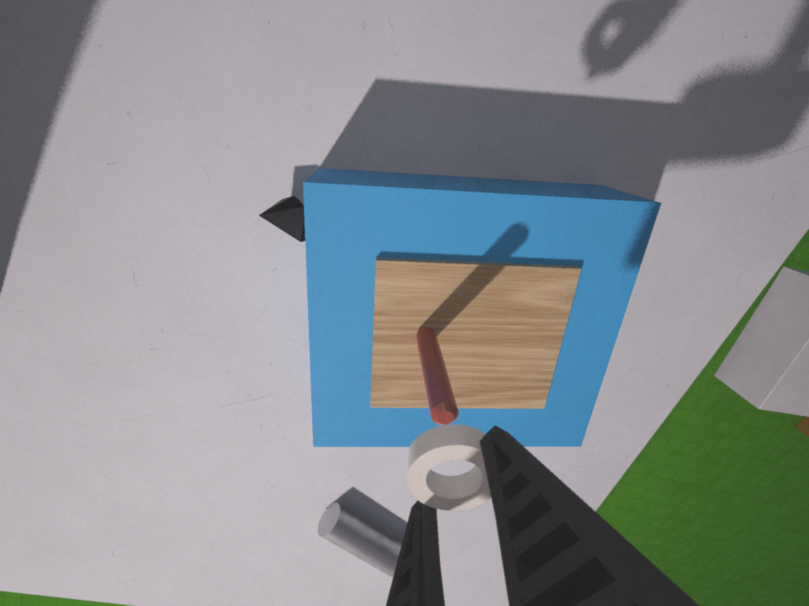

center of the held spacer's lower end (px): (451, 457)
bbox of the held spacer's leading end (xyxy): [407, 423, 496, 487]
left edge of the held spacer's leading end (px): (408, 463)
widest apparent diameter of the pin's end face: 17 px
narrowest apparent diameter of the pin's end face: 13 px
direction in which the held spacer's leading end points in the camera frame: [0.01, -0.45, 0.89]
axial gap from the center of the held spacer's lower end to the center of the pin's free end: 28.8 mm
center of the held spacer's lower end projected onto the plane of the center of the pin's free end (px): (436, 391)

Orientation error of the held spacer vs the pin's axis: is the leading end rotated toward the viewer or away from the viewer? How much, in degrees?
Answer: toward, 1°

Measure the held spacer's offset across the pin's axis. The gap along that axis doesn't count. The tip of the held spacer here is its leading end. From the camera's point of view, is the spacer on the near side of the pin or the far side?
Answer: The near side.
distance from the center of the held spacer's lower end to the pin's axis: 12.1 mm
